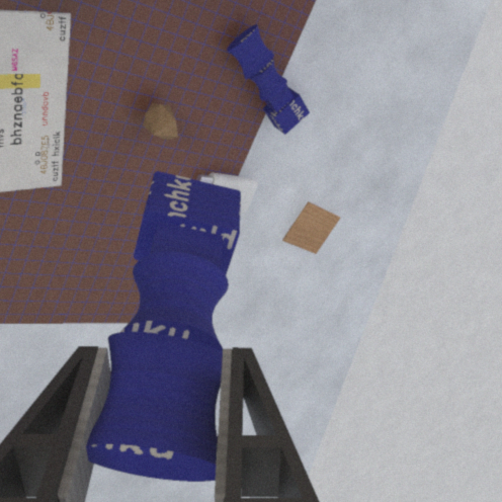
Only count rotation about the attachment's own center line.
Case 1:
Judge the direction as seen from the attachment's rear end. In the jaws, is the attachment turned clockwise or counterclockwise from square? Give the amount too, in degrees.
Clockwise, 15 degrees
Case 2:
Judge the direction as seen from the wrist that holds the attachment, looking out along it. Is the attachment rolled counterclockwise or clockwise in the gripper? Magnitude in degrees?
Clockwise, 15 degrees
